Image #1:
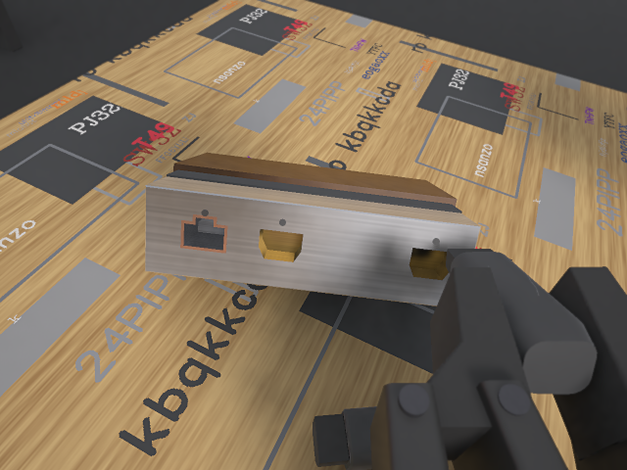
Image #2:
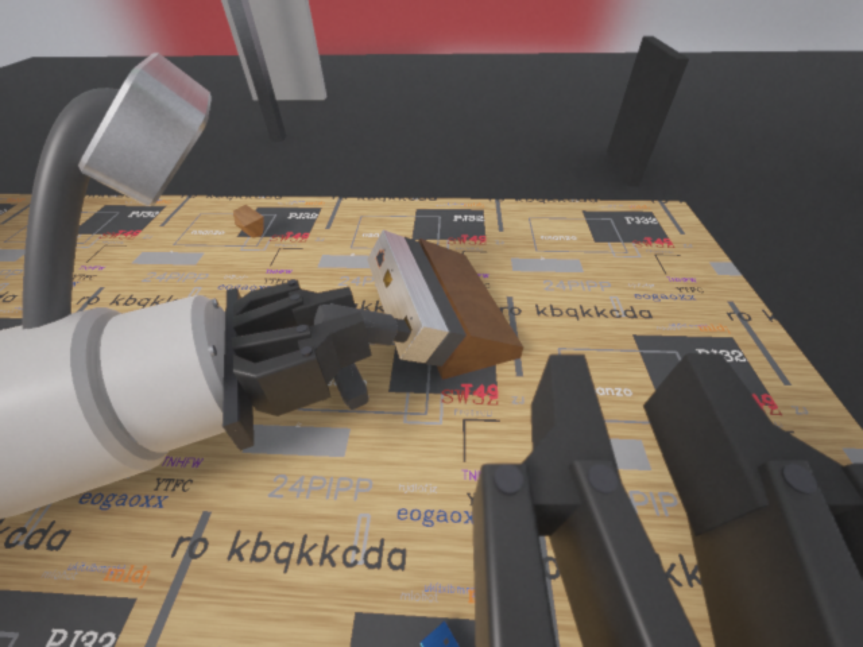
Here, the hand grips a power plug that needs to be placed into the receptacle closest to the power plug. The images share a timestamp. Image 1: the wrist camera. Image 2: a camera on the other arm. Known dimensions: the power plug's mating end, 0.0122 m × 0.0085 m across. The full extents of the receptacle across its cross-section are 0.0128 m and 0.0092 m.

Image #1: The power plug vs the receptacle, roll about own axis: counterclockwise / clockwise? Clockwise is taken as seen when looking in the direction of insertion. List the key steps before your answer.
Across its tip, its midline runs from [445, 262] to [488, 262]
Matched to the receptacle, that would run from [446, 259] to [487, 265]
So it's rolled about 8° counterclockwise
So: counterclockwise
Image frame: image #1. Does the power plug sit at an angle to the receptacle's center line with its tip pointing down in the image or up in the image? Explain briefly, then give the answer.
Tip at [467, 262]
30 mm back along its center line: [513, 316]
If it were straight, that would be at [515, 310]
The difference has a component of 6.0 px down in the image
At about 4.24 px/mm, that's 6.0 / 4.24 = 1.4 mm
Its back end leans asin(1.4 / 30) = 3° that way, so its tip points up in the image
So: up
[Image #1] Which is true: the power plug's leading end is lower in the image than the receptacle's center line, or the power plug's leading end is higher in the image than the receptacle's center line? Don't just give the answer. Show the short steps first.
Tip at [467, 262], receptacle at [430, 264]
Gap along the axis ≈ 5.0 mm
Pushed straight in, it lands at [461, 256]
Its miss has a component of 8.1 px up in the image
Scale that way ≈ 3.17 px/mm
Offset = 8.1 / 3.17 = 2.6 mm
So: higher
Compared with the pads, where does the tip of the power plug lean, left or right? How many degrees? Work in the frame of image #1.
0°
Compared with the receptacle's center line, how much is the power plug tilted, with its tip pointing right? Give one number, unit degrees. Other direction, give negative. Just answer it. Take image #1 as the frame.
0
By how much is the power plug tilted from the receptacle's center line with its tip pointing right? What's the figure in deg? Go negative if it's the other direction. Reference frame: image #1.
0
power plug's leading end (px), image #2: [404, 332]
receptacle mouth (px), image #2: [405, 327]
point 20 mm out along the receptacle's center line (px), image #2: [374, 321]
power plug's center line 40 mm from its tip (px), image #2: [334, 321]
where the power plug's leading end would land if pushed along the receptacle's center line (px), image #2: [412, 333]
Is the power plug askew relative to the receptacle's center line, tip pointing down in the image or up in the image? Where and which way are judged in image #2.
up
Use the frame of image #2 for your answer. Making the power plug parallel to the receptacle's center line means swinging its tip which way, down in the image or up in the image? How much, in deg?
down, 2°
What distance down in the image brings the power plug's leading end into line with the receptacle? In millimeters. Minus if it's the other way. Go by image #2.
-2.6
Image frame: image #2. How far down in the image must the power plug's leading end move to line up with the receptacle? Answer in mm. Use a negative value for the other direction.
-2.6
